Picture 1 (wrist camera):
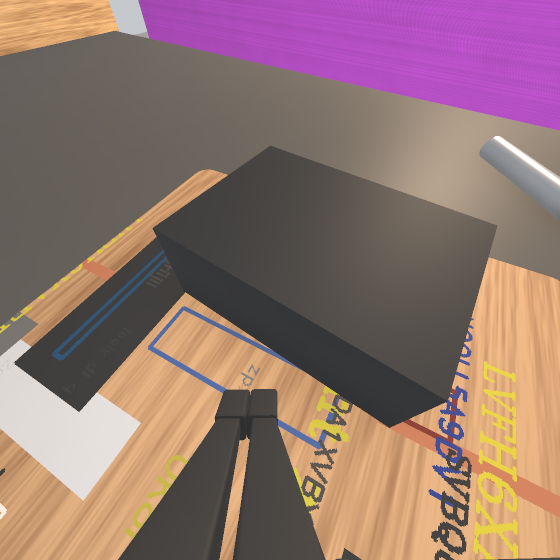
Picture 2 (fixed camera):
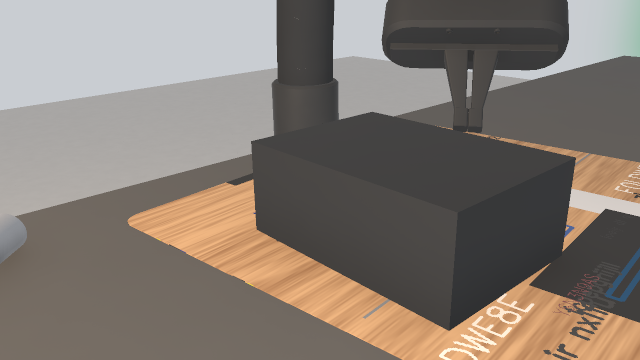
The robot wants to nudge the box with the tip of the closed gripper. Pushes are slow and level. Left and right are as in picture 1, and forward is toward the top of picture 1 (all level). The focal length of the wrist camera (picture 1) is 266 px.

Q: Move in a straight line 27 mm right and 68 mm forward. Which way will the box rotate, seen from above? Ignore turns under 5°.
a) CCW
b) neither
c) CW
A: b
